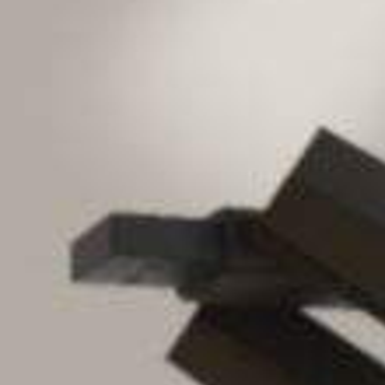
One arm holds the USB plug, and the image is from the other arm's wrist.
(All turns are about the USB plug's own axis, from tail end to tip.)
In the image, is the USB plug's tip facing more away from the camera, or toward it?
toward
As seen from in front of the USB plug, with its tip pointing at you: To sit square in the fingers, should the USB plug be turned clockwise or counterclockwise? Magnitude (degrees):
counterclockwise, 19 degrees
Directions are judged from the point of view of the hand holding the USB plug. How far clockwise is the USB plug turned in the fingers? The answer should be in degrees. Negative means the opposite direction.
-19
